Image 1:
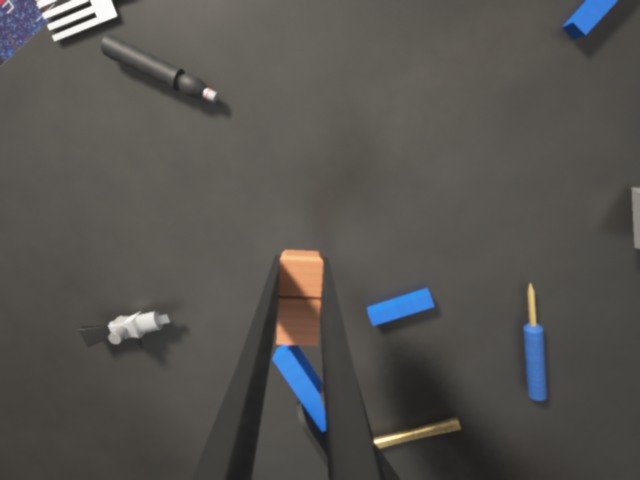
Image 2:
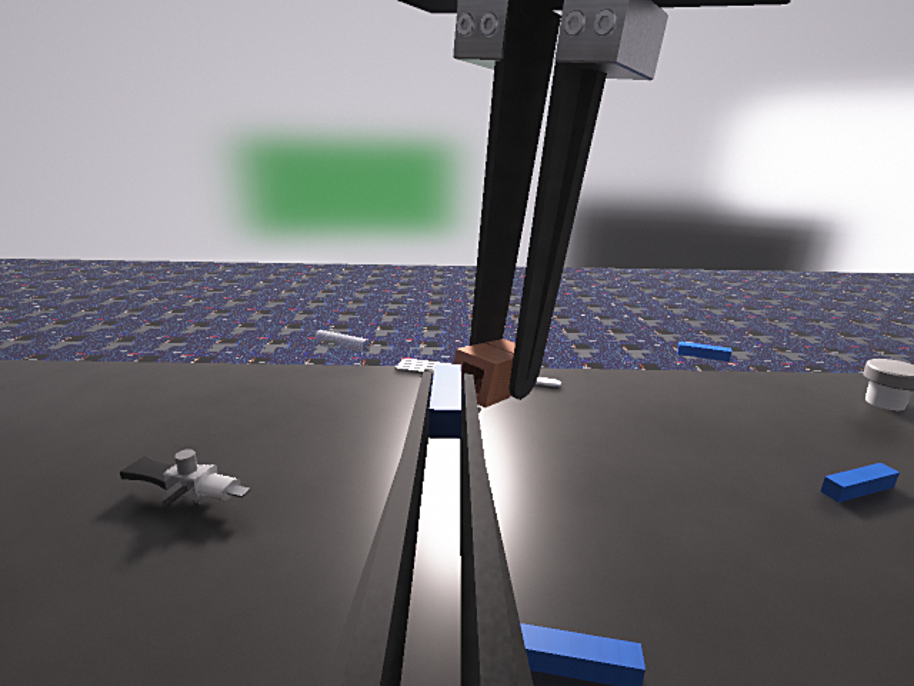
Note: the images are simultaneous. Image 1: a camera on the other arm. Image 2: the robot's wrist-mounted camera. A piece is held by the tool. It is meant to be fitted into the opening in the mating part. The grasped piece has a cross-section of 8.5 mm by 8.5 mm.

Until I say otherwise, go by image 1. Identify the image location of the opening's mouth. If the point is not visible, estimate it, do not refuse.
(297,336)
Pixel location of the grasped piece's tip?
(283,349)
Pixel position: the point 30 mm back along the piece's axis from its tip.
(321,406)
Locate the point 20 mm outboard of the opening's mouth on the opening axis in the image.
(295,383)
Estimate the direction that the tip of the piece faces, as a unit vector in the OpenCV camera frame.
[-0.52, -0.84, -0.14]
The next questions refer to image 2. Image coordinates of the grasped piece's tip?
(447,376)
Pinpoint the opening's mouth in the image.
(470,378)
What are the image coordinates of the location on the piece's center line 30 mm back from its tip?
(445,412)
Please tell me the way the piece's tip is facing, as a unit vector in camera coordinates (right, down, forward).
[0.01, -0.28, 0.96]
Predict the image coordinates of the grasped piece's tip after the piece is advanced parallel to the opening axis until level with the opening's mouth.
(457,373)
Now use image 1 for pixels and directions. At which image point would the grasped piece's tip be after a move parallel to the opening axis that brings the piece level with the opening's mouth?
(284,336)
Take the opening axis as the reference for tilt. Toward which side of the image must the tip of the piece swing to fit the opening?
Right
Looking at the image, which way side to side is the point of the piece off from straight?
Left
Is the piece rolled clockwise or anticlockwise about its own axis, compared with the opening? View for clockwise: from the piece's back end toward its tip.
anticlockwise
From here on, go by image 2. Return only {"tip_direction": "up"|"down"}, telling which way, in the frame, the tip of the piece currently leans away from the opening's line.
{"tip_direction": "up"}
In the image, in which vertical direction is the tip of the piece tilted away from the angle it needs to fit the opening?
Up
